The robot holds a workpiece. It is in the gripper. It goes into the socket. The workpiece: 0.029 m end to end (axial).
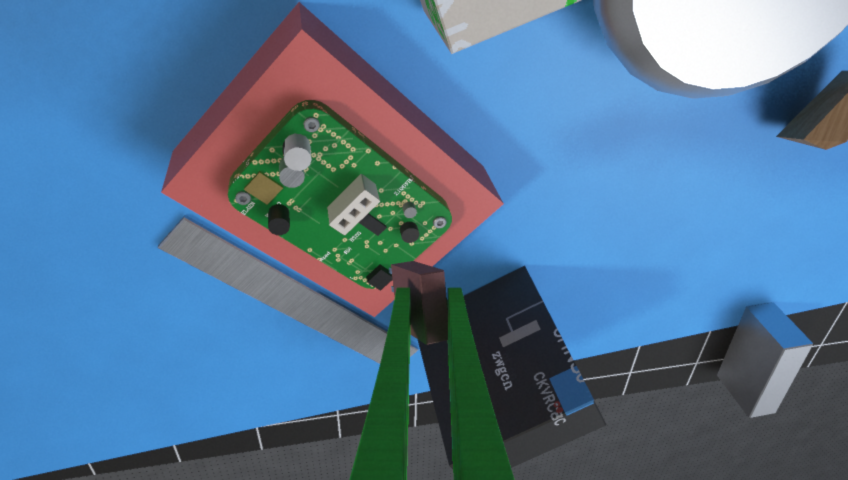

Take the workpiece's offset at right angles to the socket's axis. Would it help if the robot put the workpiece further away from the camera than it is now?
No

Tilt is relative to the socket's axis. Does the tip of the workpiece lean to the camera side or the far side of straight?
It leans to the far side, by 30°.

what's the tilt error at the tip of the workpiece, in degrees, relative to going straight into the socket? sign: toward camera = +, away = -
-30°

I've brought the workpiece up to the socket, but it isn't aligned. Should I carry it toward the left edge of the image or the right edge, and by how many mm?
The left edge, 6.8 mm

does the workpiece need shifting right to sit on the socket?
no

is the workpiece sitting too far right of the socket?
yes

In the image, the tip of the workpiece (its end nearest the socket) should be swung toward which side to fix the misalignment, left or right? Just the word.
right

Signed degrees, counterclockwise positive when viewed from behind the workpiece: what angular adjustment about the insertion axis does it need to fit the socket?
-43
